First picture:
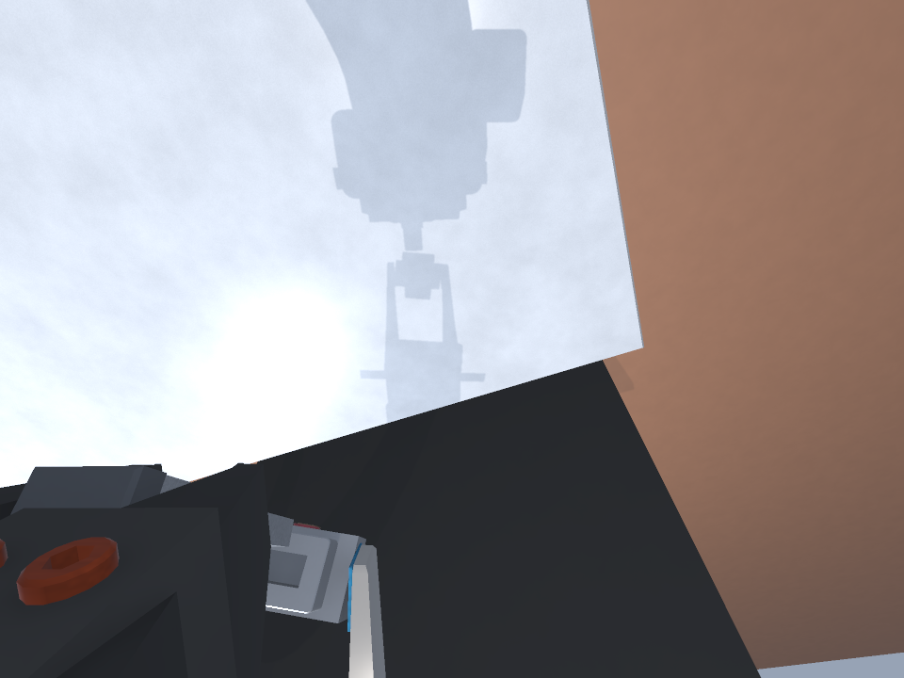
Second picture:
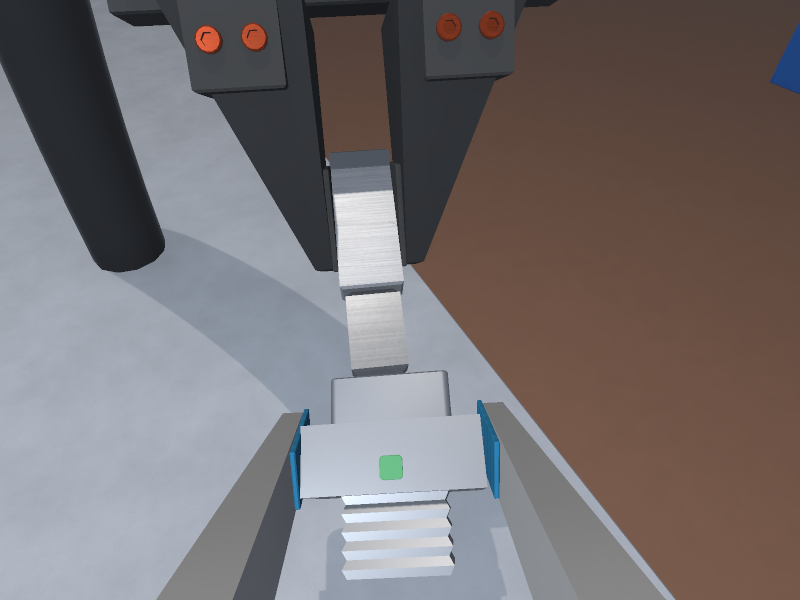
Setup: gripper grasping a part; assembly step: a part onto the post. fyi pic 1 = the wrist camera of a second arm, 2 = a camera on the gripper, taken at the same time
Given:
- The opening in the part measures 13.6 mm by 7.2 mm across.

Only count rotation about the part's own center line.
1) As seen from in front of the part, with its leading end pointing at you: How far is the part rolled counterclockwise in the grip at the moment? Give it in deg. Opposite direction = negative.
-6
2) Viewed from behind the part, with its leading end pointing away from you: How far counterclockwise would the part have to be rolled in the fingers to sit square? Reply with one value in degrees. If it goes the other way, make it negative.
-6
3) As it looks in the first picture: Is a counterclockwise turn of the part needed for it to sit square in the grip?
Yes
